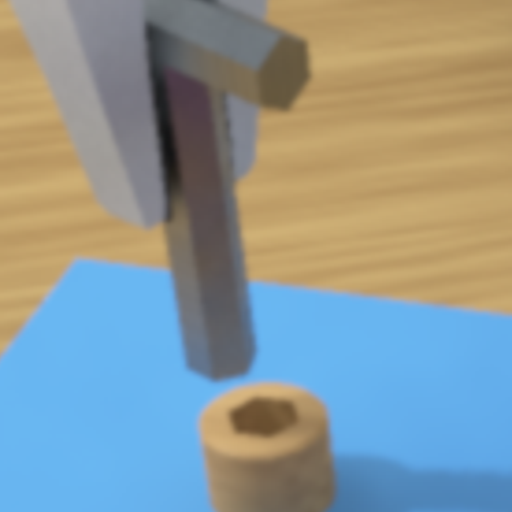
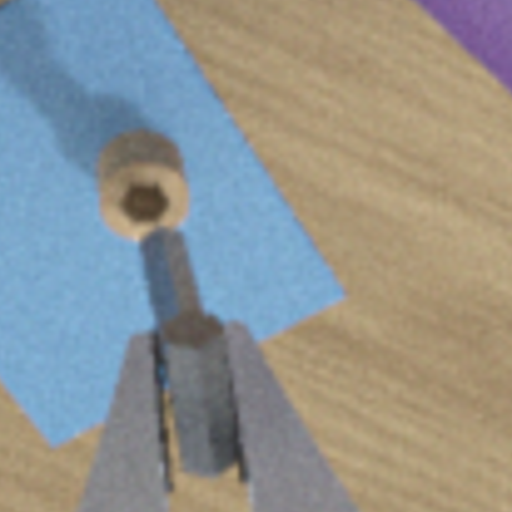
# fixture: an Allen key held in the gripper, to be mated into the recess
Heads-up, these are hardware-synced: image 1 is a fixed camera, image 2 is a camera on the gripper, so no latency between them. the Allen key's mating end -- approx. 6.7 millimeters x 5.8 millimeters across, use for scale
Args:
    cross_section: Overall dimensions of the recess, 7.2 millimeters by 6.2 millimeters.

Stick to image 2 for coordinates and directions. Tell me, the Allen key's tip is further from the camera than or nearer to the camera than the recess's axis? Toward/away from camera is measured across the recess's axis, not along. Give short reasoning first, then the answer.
Image 2: tip at (162, 245), recess at (144, 203)
Image 1: tip at (222, 363), recess at (263, 416)
Let g be the gap along the axis, d the offset away from image 2's camera, and s the offset to the right in image 2
s ≈ 1.6 mm
In image 2 it looks 5.5 mm out along the axis: 0.55 g + 0.83 d - 0.01 s = 5.5
In image 1 it looks 5.3 mm out along the axis: 0.82 g + 0.42 d - 0.39 s = 5.3
Solving: g = 5.8 mm, d = 2.8 mm
Answer: Further
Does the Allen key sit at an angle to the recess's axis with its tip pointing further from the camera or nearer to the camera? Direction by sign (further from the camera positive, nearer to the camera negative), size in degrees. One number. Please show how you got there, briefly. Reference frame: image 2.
Tip at (162, 245)
30 mm back along its center line: (197, 398)
If it were straight, that would be at (184, 412)
The difference has a component of 11.2 px nearer to the camera
At about 7.52 px/mm, that's 11.2 / 7.52 = 1.5 mm
Its tail end leans asin(1.5 / 30) = 3° that way, so its tip points further from the camera
Answer: 3
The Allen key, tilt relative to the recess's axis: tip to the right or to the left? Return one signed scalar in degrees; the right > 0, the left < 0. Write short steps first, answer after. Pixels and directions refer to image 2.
Tip at (162, 245)
30 mm back along its center line: (197, 398)
If it were straight, that would be at (184, 412)
The difference has a component of 14.9 px to the right
At about 9.36 px/mm, that's 14.9 / 9.36 = 1.6 mm
Its tail end leans asin(1.6 / 30) = 3° that way, so its tip points to the left
Answer: -3
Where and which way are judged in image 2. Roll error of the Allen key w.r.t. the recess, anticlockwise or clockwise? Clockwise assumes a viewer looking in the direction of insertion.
Clockwise
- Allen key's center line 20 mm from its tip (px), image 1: (195, 179)
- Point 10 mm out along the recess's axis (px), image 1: (252, 327)
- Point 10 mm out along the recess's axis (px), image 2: (150, 248)
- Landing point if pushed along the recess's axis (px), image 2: (158, 220)
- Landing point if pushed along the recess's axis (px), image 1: (229, 413)
